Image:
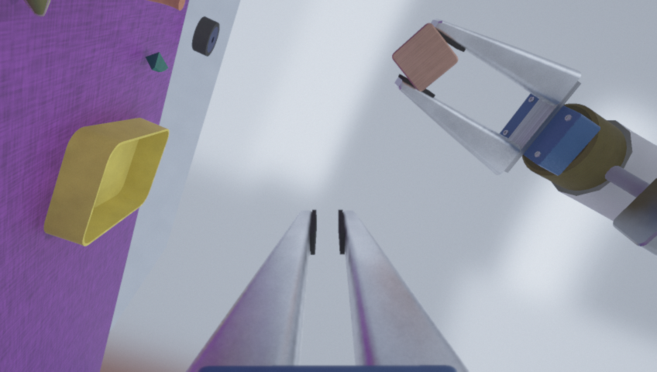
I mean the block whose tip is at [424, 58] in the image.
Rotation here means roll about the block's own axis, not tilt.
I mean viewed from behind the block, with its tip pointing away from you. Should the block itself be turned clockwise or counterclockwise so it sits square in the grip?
clockwise

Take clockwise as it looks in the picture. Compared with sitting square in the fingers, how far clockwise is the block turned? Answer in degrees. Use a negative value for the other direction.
19

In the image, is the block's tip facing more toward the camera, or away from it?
toward

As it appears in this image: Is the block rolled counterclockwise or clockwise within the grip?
clockwise

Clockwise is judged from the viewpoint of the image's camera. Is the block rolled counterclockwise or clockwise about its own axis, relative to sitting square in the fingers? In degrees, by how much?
19° clockwise
